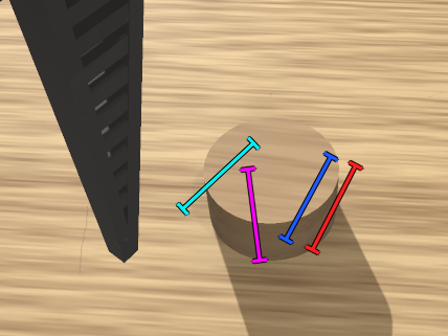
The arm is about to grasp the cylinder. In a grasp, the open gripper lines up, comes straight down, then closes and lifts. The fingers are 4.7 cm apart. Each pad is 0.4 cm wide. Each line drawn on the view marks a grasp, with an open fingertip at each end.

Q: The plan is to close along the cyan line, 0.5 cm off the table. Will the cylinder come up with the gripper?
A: No
